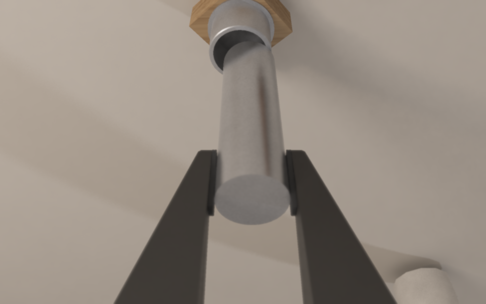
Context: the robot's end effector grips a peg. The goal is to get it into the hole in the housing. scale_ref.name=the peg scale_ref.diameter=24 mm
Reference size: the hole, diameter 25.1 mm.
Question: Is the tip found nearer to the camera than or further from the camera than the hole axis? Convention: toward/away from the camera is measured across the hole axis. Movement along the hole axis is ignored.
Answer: further

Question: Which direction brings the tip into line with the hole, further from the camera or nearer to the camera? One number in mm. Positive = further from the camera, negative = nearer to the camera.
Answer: -4.8

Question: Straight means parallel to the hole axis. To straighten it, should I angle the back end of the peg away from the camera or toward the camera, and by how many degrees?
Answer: Away from the camera, 5 degrees

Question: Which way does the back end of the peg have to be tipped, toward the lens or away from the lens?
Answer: Away from the lens

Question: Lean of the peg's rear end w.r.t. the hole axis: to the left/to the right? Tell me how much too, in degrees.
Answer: right, 1°

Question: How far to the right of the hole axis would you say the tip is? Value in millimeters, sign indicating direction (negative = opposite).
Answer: 4.2

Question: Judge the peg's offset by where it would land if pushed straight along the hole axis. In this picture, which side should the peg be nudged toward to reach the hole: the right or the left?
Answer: It should be nudged toward the left.

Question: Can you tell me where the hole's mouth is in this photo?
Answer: [240, 54]

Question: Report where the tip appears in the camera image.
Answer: [249, 64]

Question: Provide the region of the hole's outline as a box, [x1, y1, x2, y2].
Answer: [213, 30, 267, 76]

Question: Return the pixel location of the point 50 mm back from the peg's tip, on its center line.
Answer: [250, 132]

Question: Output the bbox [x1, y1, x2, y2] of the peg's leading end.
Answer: [223, 41, 274, 86]

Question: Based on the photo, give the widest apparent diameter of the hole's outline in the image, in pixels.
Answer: 54 px

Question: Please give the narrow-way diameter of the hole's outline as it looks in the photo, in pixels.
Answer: 46 px

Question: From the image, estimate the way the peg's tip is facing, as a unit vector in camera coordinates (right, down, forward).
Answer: [0.00, -0.67, 0.75]

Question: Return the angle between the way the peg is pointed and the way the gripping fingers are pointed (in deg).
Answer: 3°

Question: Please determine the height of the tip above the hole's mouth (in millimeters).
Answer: 1.1 mm

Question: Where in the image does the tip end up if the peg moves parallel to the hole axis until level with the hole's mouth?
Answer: [249, 63]

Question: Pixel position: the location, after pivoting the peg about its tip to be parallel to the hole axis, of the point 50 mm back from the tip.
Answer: [249, 140]

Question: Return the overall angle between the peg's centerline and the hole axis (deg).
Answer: 5°
